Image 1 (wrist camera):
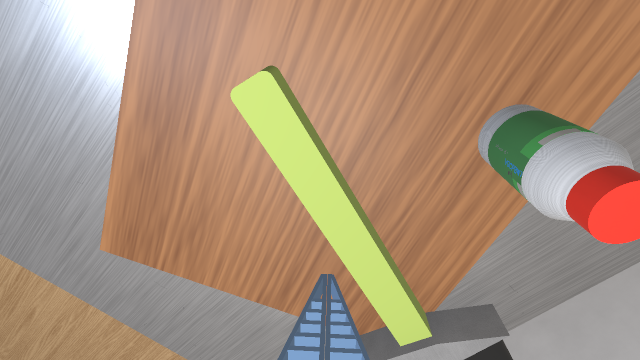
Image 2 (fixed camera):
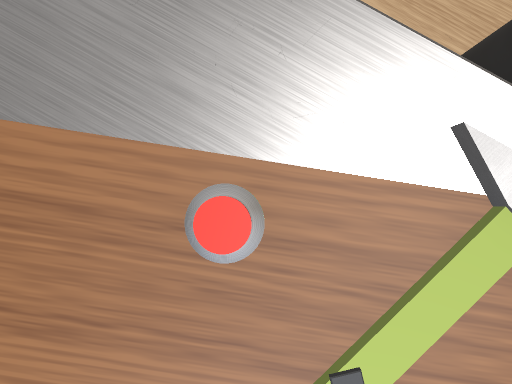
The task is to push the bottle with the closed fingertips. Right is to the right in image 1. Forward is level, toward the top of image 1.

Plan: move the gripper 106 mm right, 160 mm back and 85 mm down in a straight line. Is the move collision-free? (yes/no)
no
